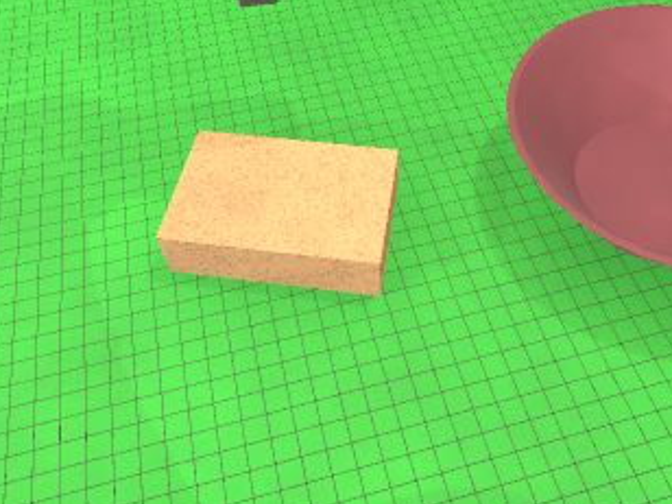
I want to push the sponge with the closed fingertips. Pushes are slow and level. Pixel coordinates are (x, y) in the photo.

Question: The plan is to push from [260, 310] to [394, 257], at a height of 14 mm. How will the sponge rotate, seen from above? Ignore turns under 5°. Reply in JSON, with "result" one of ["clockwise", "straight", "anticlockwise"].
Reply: {"result": "anticlockwise"}
